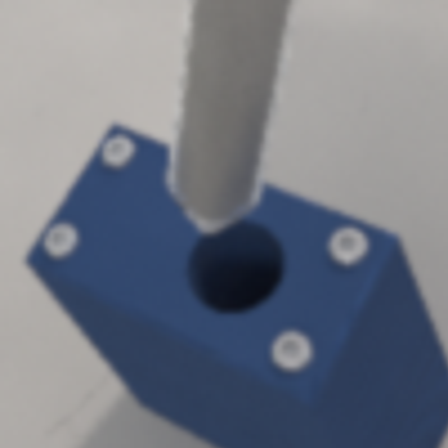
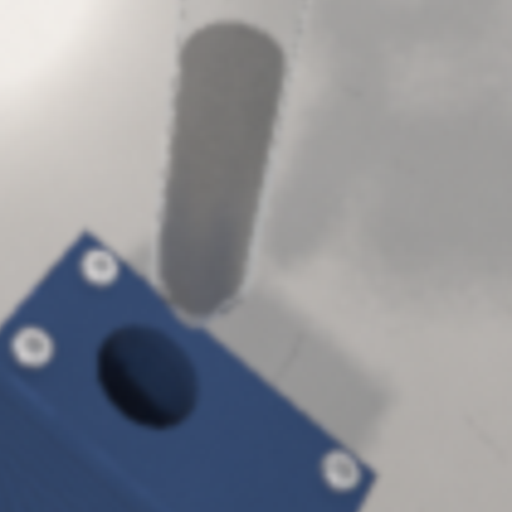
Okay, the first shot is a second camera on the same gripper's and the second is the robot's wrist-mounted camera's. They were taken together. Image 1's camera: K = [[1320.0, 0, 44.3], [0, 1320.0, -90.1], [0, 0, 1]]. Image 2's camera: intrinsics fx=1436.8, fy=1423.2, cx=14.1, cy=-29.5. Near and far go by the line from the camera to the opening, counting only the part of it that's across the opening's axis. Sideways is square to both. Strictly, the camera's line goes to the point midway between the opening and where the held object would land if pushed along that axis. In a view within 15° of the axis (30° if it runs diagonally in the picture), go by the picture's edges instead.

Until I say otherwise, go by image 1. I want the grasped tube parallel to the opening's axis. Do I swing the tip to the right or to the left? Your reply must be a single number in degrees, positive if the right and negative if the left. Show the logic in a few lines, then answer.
Tip at (208, 223)
50 mm back along its center line: (239, 15)
If it were straight, that would be at (93, 28)
The difference has a component of 131.2 px to the right
At about 8.05 px/mm, that's 131.2 / 8.05 = 16.3 mm
Its tail end leans asin(16.3 / 50) = 19° that way, so its tip points to the left
Answer: 19
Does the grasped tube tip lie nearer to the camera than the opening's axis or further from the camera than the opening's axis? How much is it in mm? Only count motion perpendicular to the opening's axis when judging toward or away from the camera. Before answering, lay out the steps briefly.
Image 1: tip at (208, 223), opening at (235, 266)
Image 2: tip at (193, 317), opening at (147, 375)
Let g be the gap along the axis, d the offset away from image 1's camera, and s the offset to the right in image 1
s ≈ -0.3 mm
In image 1 it looks 7.2 mm out along the axis: 0.52 g + 0.85 d = 7.2
In image 2 it looks 10.0 mm out along the axis: 0.59 g - 0.36 d - 0.72 s = 10.0
Solving: g = 15.8 mm, d = -1.2 mm
Answer: Nearer, 1.2 mm
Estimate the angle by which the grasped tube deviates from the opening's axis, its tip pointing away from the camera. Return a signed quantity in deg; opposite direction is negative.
9
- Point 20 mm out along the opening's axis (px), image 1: (198, 203)
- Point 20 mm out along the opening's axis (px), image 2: (208, 312)
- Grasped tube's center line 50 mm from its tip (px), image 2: (228, 93)
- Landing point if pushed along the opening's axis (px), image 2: (146, 367)
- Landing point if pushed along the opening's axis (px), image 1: (237, 272)
